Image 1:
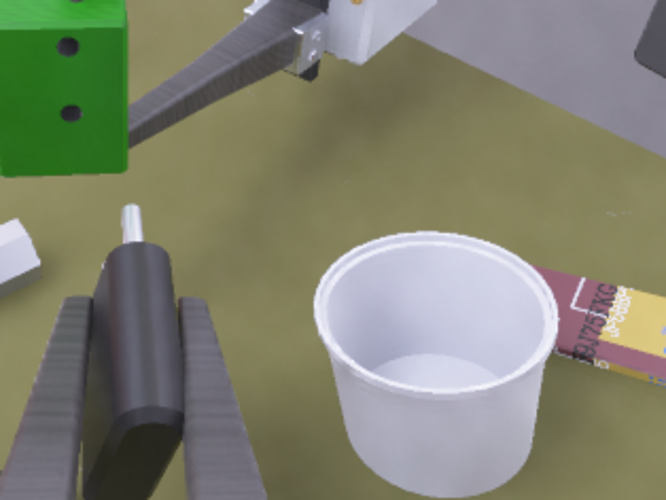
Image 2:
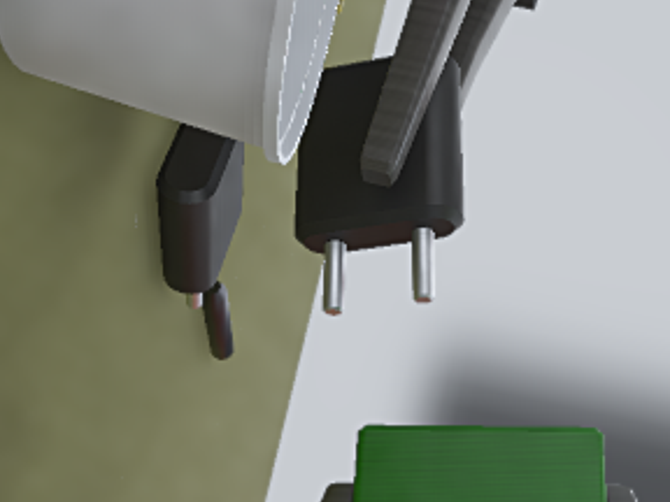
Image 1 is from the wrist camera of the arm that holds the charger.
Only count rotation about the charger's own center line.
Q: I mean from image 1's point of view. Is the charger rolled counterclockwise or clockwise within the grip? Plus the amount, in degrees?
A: clockwise, 14°

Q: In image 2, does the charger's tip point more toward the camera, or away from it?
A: toward

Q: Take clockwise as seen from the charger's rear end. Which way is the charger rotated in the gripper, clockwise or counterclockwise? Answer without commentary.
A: clockwise

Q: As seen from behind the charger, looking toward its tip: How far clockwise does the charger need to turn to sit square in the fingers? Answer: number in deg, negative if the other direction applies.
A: -14
